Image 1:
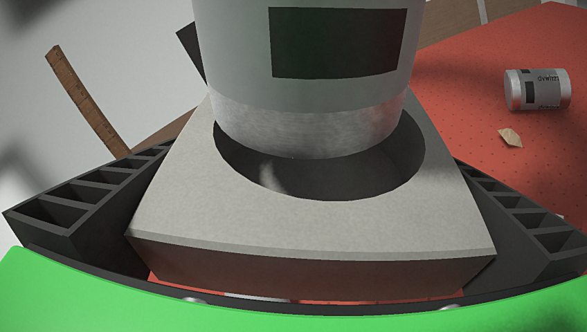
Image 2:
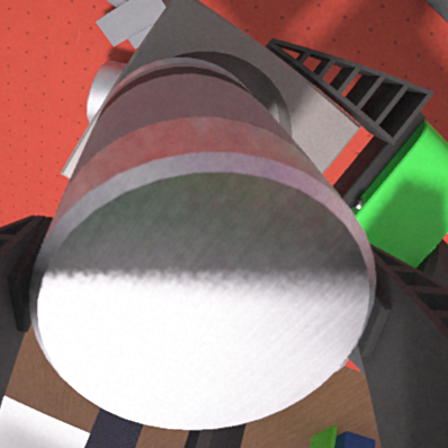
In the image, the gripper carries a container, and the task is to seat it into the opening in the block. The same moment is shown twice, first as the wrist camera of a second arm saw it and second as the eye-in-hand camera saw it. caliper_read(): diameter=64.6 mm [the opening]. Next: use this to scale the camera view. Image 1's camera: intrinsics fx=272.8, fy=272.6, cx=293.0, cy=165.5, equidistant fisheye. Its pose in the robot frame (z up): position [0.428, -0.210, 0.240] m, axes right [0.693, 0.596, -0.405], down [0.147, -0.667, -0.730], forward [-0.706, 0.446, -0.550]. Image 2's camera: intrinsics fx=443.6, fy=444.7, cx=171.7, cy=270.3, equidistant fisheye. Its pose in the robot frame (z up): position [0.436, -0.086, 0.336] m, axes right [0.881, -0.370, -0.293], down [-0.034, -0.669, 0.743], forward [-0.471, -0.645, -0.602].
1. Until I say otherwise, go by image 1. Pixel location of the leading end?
(307, 99)
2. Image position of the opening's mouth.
(321, 119)
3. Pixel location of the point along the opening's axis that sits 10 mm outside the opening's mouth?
(324, 90)
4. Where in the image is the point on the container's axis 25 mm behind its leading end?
(308, 23)
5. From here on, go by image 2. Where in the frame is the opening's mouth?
(205, 138)
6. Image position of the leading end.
(180, 138)
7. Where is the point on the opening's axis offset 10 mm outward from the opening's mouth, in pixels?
(207, 145)
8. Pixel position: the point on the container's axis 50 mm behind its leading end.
(189, 197)
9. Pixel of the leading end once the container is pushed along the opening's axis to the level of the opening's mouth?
(180, 136)
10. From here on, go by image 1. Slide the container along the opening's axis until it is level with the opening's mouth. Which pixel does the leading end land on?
(306, 105)
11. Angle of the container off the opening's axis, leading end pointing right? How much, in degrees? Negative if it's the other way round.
2
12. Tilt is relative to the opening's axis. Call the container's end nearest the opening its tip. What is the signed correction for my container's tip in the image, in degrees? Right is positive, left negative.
-2°
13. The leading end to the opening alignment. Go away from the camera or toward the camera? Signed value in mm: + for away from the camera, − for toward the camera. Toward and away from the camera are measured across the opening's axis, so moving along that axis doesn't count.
-7.9
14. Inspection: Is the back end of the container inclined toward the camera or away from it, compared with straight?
The back end is inclined 4° toward the camera.
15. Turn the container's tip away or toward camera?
toward
